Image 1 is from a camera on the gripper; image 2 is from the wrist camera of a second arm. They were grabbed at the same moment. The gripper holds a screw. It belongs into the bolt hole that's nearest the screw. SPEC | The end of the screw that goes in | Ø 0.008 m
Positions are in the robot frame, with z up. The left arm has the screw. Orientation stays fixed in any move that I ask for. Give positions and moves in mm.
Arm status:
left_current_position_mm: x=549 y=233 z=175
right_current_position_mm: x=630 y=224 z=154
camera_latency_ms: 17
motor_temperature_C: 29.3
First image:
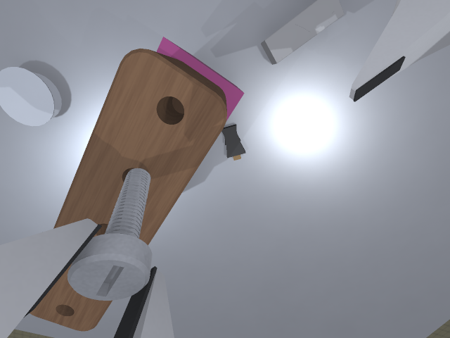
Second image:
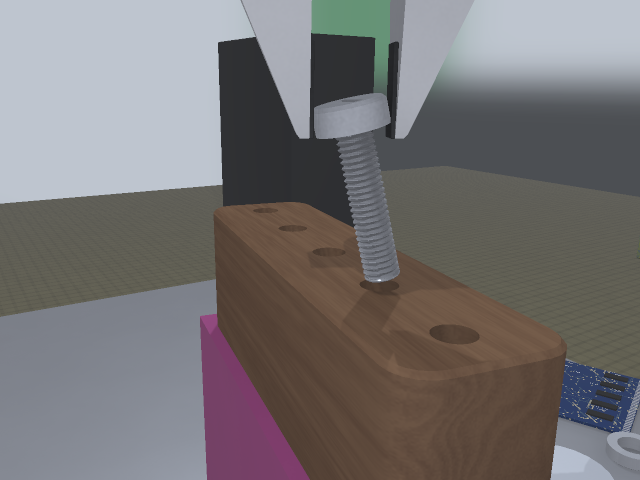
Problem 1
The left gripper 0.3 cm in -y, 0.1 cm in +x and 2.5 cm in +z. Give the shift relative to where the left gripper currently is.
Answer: x=1 y=-3 z=25

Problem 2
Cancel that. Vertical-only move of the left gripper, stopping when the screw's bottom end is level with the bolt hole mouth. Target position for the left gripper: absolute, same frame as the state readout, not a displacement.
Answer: x=549 y=233 z=171
